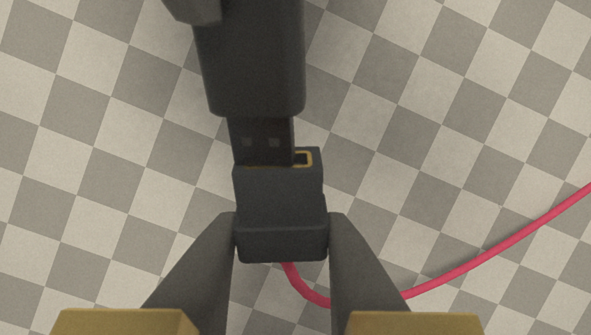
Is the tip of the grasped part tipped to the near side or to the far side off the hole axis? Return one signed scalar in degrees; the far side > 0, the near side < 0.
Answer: +2
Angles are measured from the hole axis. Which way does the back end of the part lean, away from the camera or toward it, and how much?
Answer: Toward the camera, 2 degrees.
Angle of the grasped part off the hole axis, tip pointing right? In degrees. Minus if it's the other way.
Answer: +1
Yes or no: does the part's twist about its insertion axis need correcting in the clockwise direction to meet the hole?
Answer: No
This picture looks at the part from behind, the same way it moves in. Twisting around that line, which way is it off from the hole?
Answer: Clockwise.
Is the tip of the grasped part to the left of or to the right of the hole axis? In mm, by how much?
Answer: 2.6 mm left
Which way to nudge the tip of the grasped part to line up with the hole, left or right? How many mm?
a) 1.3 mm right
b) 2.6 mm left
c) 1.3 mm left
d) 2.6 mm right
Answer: d
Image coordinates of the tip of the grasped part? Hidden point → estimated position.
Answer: [265, 160]
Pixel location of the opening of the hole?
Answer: [278, 159]
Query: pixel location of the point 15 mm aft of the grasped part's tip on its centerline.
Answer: [257, 90]
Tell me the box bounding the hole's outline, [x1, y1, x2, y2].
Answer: [247, 152, 308, 166]
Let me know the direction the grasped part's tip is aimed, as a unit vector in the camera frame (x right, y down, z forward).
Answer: [0.04, 0.83, 0.56]
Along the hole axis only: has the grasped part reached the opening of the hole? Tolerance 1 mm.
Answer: yes
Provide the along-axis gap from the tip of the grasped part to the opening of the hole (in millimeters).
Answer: 0.3
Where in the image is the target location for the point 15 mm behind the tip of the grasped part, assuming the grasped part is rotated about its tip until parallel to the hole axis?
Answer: [259, 89]
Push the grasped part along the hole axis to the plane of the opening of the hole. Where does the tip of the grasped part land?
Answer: [265, 161]
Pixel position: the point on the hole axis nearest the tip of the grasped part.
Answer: [277, 158]
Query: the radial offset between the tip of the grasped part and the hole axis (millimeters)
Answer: 2.6
